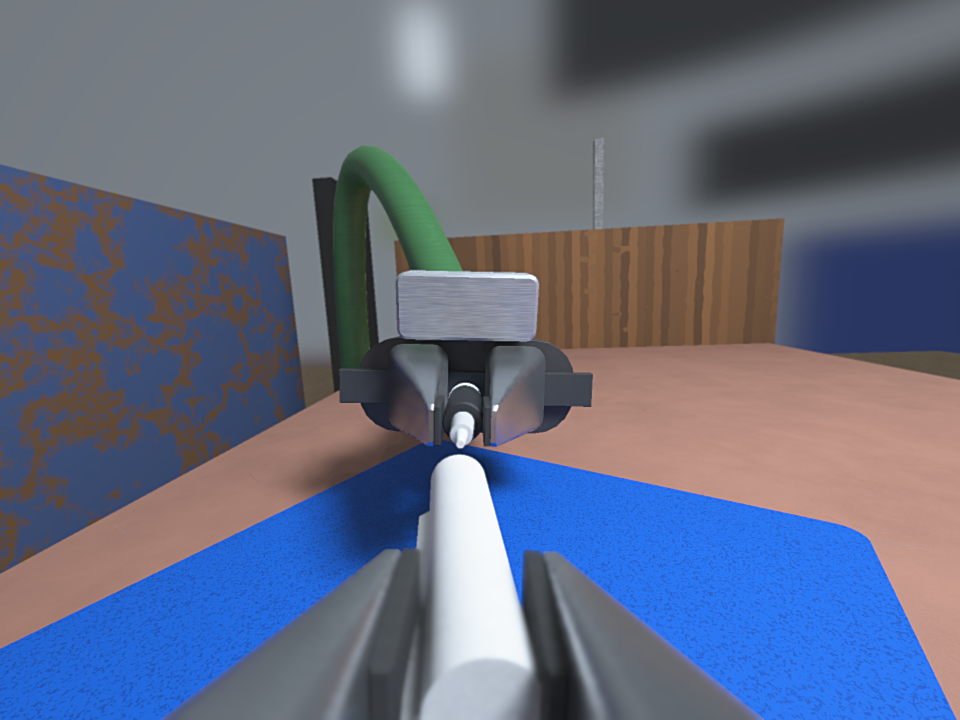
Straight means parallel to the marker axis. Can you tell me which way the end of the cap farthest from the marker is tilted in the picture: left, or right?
Right
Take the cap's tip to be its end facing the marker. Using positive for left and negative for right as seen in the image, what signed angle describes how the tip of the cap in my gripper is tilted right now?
5°
